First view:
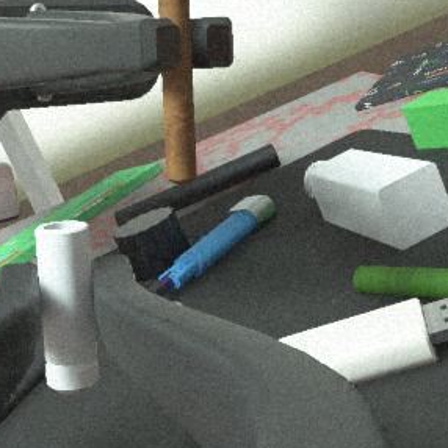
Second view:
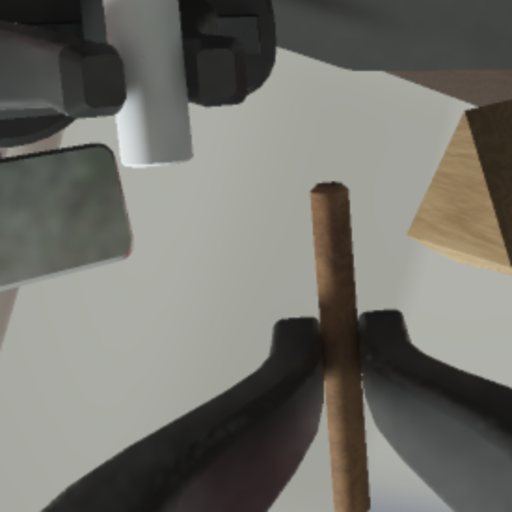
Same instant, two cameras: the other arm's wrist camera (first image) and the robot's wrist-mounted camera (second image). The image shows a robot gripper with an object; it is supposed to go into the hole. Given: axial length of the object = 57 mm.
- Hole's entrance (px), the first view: [62, 226]
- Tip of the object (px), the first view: [182, 182]
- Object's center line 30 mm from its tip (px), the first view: [175, 34]
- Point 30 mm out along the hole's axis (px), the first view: [50, 71]
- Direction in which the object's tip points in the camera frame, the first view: [0.05, 0.99, 0.16]
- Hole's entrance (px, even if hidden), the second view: [158, 161]
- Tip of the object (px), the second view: [328, 183]
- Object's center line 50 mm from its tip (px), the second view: [350, 474]
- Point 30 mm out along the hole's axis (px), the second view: [178, 352]
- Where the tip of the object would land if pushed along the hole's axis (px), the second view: [326, 147]
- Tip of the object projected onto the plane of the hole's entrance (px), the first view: [183, 210]

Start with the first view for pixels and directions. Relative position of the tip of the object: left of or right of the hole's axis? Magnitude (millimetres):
Right, 24 mm

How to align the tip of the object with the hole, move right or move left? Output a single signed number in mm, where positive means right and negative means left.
-24

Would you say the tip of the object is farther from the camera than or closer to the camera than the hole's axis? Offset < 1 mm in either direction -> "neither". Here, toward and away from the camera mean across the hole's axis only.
Farther

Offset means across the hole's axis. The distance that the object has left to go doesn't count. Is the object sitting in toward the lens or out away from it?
out
